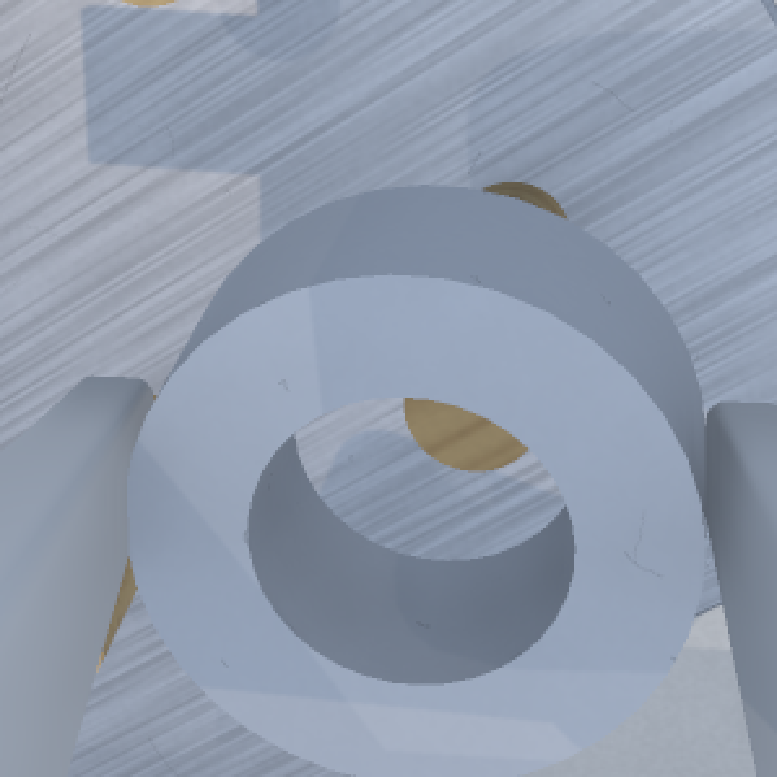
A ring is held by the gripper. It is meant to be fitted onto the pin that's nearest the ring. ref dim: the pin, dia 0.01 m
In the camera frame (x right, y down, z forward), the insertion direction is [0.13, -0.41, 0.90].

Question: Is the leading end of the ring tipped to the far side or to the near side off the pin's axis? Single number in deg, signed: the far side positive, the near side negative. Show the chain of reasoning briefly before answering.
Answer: If it were straight, the ring would be seen about 27° from end-on
It's seen about 28° from end-on
Its tail end leans 28 - 27 = 1° to the far side, so its leading end points to the near side
So: -1
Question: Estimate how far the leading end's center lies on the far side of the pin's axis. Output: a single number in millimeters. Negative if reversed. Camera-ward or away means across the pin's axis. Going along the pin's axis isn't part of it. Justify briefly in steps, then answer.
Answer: Leading end at (439, 431), pin at (473, 409)
Gap along the axis ≈ 5.6 mm
Pushed straight on, it lands at (448, 396)
Its miss has a component of 6.9 px to the near side
Scale that way ≈ 12.58 px/mm
Offset = 6.9 / 12.58 = 0.5 mm
So: -0.5
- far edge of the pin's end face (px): (458, 469)
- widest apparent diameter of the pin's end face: 139 px
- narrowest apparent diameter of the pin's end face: 124 px
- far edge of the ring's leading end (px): (388, 646)
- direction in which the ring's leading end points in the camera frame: [0.13, -0.41, 0.90]
